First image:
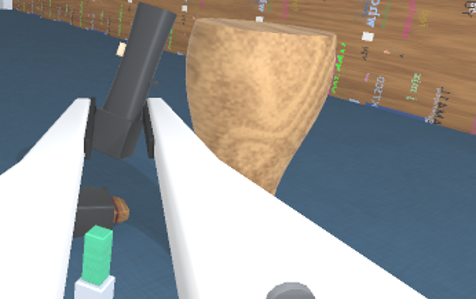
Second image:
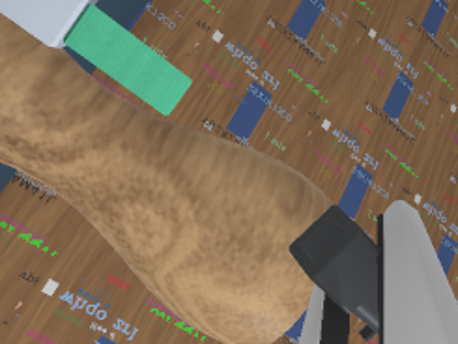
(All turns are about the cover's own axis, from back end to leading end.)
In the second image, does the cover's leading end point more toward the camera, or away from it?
toward
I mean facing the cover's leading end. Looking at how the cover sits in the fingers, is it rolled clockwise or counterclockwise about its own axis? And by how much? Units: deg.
22.7° counterclockwise
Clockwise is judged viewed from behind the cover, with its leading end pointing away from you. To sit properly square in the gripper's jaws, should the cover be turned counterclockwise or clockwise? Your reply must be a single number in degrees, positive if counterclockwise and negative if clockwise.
+22.7
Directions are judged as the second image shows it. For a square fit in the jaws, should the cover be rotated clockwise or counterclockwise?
clockwise
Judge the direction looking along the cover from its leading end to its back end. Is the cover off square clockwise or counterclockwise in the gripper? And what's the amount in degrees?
22.7° counterclockwise
